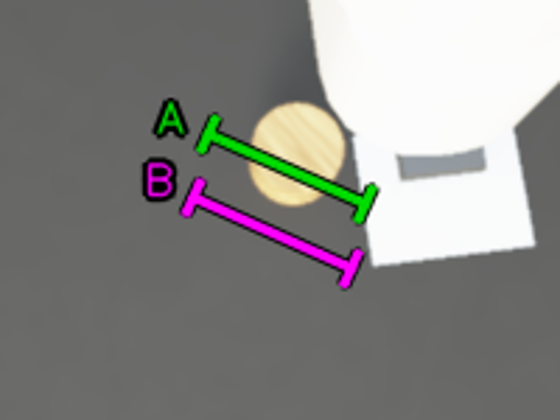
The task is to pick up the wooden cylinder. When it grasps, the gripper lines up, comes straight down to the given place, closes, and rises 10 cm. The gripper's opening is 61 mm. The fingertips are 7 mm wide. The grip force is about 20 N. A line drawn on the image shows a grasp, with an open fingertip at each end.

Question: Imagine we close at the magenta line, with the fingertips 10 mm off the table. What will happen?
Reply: The fingers miss it, and close on air.
